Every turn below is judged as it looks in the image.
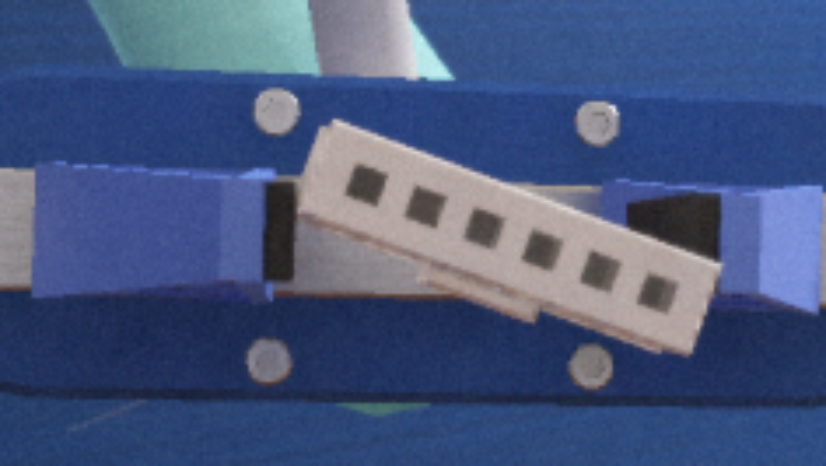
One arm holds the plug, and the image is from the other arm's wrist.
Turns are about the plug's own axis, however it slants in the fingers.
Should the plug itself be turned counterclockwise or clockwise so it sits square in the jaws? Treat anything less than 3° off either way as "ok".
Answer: counterclockwise
